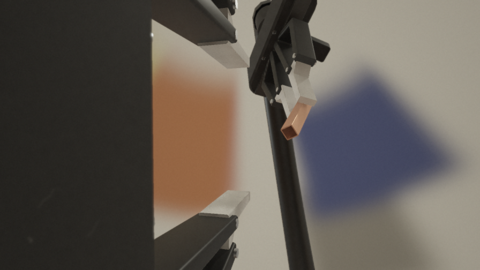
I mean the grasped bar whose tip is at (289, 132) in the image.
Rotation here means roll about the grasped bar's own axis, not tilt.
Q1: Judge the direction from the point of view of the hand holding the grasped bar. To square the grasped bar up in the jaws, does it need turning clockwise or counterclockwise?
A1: Clockwise
